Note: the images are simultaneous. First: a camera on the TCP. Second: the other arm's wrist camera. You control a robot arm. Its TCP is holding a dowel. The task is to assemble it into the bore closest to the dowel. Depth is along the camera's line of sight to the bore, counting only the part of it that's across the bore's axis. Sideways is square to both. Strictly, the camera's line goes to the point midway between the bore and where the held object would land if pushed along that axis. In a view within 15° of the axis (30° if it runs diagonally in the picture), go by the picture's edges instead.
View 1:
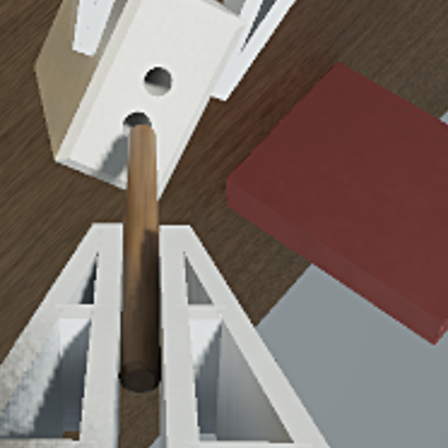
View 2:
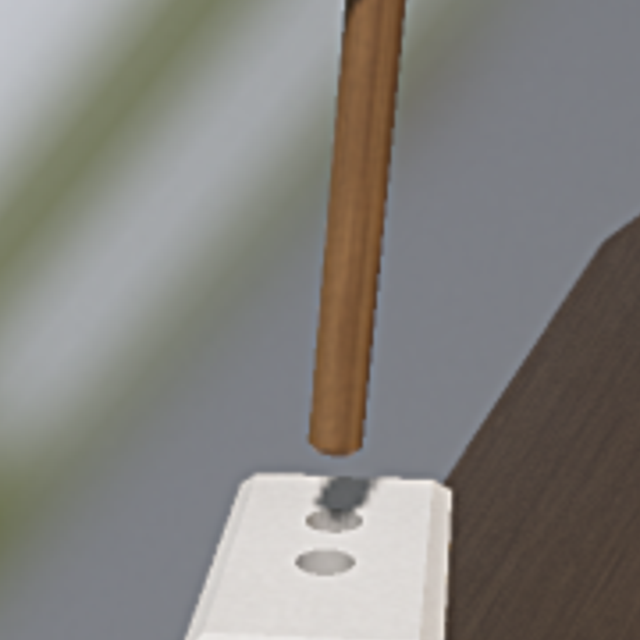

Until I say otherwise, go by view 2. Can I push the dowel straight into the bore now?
Not yet. Swing the dowel's tail end 5° left and 10° toward the camera, pivoting on its tip. Then push it straight in.
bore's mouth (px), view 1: [136, 125]
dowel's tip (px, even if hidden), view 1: [142, 136]
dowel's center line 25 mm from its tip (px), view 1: [141, 208]
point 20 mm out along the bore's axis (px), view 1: [155, 161]
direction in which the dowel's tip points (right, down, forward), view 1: [0.02, -0.52, 0.85]
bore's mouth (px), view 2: [334, 520]
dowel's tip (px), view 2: [334, 452]
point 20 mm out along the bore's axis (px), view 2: [335, 286]
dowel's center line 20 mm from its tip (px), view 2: [357, 199]
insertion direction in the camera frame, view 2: [0.00, 0.85, 0.52]
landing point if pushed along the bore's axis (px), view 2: [334, 520]
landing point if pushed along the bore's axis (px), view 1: [136, 125]
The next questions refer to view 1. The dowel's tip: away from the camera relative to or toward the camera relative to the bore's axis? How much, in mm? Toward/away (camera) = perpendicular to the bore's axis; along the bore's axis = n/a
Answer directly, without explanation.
0.0 mm
